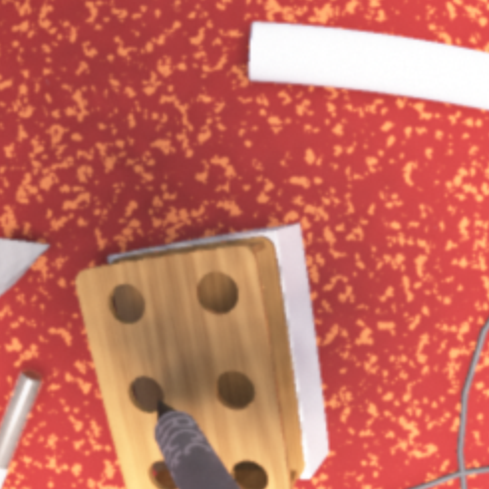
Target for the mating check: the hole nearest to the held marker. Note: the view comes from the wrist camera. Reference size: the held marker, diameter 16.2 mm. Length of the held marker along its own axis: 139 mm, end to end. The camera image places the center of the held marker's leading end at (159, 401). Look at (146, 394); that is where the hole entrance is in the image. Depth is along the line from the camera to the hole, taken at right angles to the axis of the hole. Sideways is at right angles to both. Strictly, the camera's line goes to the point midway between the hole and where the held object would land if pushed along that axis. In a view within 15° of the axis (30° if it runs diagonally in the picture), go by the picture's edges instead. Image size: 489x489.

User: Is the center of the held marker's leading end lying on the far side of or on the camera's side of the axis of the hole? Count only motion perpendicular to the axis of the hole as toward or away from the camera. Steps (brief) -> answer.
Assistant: Leading end at (159, 401), hole at (146, 394)
Gap along the axis ≈ 2.9 mm
Pushed straight in, it lands at (161, 399)
Its miss has a component of 8.9 px towards the camera
Scale that way ≈ 2.0 px/mm
Offset = 8.9 / 2.0 = 4.4 mm
Answer: camera's side
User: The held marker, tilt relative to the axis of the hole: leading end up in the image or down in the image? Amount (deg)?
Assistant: up, 23°
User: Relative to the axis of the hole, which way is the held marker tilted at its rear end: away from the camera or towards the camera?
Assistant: towards
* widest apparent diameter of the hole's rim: 40 px
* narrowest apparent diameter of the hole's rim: 33 px
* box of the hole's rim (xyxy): [128, 376, 164, 413]
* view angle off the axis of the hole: 34°
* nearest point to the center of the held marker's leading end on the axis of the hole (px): (143, 397)
